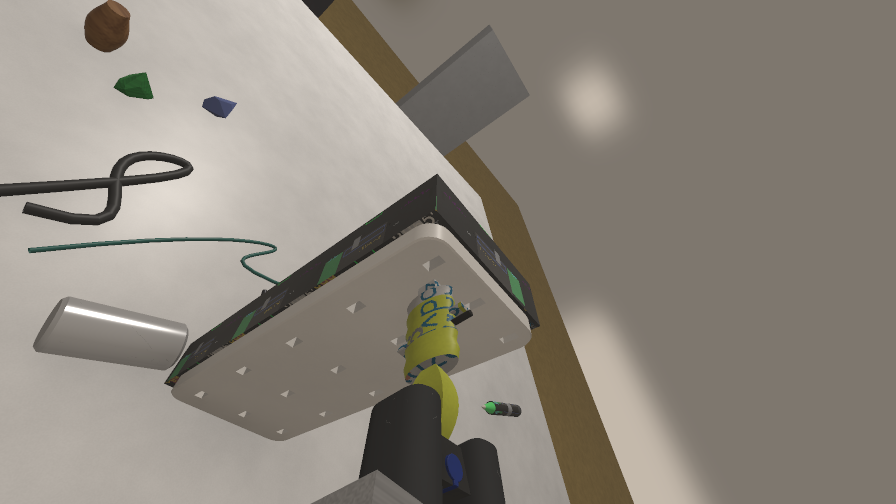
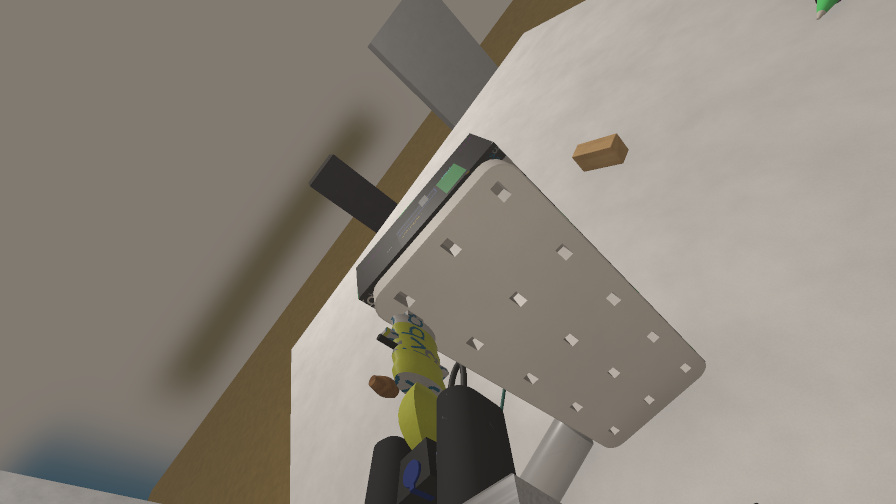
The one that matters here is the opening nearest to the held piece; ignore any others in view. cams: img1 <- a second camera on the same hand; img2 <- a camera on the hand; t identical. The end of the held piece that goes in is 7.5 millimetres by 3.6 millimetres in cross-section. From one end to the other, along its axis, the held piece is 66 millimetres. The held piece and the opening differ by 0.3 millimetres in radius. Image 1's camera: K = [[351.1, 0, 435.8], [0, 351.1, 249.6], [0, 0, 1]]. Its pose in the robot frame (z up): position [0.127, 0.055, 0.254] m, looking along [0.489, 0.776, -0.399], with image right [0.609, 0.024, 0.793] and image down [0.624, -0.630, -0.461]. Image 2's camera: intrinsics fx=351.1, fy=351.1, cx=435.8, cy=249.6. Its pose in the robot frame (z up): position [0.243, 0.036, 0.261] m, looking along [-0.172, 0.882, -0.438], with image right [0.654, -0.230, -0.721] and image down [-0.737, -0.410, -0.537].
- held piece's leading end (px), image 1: (429, 286)
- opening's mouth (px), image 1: (433, 263)
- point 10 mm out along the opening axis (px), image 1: (433, 281)
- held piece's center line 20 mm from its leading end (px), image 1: (430, 327)
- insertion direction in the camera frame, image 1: [0.02, -0.63, 0.78]
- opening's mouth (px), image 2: (404, 299)
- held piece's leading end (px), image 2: (412, 317)
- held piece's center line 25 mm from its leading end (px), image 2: (417, 362)
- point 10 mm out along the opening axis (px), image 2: (408, 313)
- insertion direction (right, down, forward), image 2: [-0.23, -0.41, 0.88]
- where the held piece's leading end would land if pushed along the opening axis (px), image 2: (407, 301)
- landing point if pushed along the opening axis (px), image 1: (430, 265)
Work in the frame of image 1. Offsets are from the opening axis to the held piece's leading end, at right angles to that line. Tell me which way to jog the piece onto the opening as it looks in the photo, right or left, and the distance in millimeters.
Right, 1.2 millimeters
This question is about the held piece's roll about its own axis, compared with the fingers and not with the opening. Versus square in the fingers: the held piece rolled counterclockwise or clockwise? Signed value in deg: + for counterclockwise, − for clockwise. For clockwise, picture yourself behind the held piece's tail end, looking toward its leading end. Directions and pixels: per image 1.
+0.9
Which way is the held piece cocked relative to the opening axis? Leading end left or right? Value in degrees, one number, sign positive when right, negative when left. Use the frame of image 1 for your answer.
-2.8
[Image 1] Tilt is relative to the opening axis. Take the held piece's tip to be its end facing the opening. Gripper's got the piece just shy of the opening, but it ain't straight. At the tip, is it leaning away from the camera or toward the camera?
Away
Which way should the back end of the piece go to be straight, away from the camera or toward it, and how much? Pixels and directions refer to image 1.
Away from the camera, 5.6 degrees.
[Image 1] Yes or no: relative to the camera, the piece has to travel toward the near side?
Yes
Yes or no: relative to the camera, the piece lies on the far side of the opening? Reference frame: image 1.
Yes
